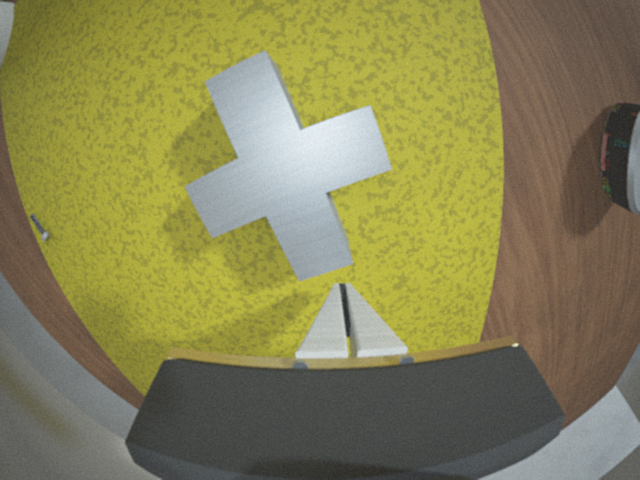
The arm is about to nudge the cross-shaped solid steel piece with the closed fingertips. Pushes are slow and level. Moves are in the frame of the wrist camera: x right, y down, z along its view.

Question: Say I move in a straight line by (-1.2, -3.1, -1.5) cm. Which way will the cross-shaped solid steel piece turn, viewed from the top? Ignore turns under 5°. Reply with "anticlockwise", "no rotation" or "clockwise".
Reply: no rotation
